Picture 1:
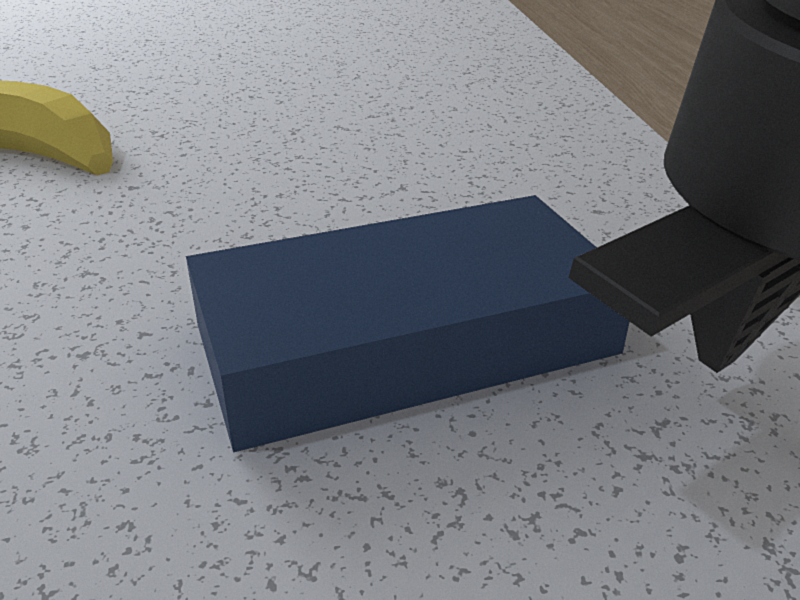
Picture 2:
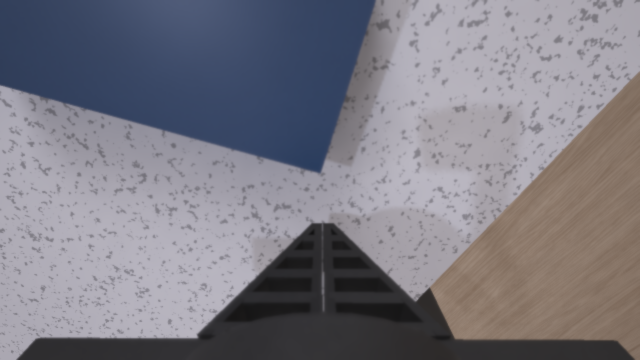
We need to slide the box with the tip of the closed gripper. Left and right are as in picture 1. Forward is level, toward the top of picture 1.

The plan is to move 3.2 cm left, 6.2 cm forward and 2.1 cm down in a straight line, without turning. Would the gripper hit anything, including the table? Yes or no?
Yes
